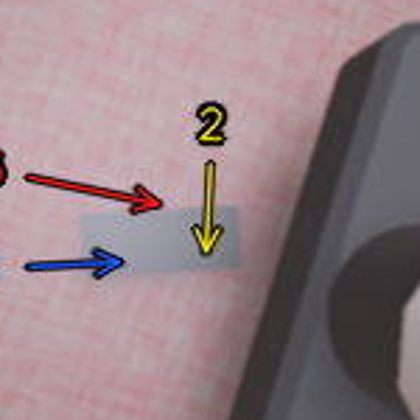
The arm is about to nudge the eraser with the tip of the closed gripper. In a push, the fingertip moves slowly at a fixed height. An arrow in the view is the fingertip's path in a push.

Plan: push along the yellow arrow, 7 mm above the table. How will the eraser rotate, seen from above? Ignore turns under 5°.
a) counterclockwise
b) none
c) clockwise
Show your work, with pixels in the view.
The push goes from (210, 163) to (206, 251).
In the view, it goes mostly down.
The center of mass is at (159, 240).
The push's line passes right of the center of mass.
Pushing down, right of the center of mass, turns it clockwise.
Answer: c
